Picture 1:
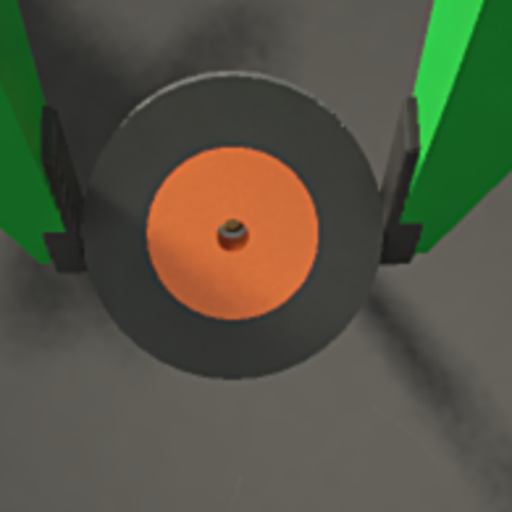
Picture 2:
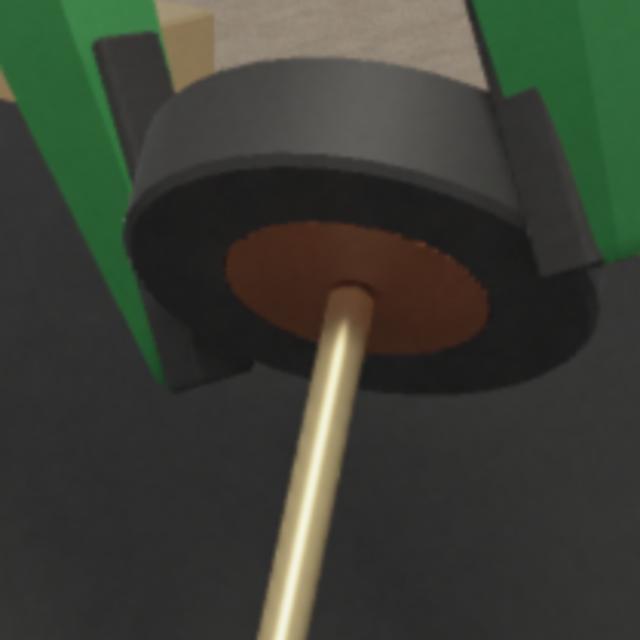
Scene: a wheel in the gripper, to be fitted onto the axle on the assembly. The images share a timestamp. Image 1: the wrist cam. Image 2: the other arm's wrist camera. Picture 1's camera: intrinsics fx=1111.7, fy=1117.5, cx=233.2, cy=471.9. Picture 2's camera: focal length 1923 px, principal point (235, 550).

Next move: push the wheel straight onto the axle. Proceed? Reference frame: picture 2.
Yes. It's lined up and straight, so slide it straight on.
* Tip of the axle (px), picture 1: (232, 220)
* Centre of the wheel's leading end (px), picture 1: (232, 222)
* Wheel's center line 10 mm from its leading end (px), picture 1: (232, 235)
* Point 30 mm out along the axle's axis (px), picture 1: (233, 264)
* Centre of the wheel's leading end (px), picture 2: (355, 292)
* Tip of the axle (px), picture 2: (353, 292)
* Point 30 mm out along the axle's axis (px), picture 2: (409, 19)
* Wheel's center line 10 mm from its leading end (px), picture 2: (375, 198)
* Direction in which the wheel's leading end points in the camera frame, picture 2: [-0.20, 0.93, -0.32]
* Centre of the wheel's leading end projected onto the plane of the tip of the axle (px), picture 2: (355, 294)
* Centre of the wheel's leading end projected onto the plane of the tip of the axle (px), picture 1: (232, 222)
